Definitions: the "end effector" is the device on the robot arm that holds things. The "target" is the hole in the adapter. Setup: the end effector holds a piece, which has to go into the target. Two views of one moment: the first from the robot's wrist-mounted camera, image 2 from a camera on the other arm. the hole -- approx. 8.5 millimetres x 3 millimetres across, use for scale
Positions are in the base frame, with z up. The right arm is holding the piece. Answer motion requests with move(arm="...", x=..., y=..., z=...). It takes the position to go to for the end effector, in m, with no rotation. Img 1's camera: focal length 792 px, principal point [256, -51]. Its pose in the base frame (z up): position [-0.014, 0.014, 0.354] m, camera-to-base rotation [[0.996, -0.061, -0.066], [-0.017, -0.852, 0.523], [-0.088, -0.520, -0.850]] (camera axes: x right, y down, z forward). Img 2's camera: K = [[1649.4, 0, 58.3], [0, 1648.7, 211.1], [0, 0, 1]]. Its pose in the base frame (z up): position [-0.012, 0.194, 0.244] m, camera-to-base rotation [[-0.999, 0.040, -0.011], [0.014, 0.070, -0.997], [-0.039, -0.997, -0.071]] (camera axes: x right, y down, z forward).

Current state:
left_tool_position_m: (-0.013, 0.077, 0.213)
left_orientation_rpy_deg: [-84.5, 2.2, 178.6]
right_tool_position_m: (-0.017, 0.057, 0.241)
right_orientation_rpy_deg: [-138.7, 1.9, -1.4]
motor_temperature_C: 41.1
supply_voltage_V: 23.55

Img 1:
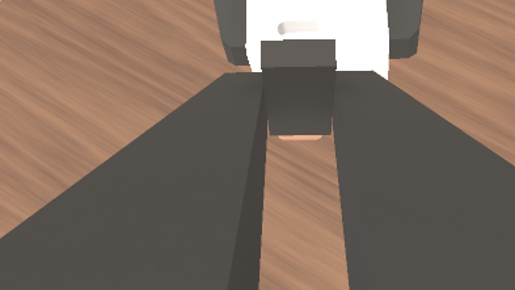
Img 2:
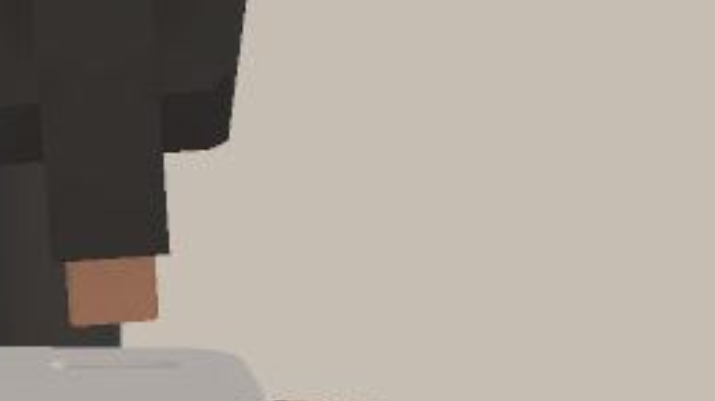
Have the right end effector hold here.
move(arm="right", x=-0.017, y=0.057, z=0.241)

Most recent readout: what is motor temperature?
41.1 C

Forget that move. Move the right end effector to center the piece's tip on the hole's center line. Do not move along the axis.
move(arm="right", x=-0.016, y=0.077, z=0.241)
